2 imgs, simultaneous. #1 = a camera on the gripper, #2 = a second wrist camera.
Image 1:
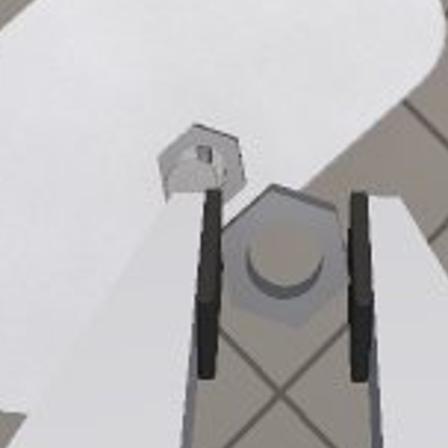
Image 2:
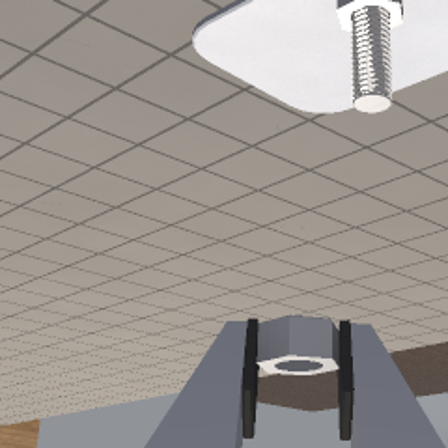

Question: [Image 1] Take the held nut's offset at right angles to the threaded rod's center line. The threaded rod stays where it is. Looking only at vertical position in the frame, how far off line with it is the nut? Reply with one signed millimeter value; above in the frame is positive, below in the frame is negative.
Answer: -2 mm
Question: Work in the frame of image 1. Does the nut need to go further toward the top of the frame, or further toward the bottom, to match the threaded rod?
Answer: Further toward the top
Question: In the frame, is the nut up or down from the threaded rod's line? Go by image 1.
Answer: It's down from the line in the frame.
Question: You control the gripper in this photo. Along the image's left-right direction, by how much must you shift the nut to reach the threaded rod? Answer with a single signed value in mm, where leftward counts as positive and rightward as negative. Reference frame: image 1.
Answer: +14 mm
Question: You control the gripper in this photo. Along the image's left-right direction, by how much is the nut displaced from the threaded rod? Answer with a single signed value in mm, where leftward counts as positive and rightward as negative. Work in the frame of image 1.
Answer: -14 mm
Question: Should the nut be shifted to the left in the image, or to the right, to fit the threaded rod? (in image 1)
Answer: It should be shifted to the left.
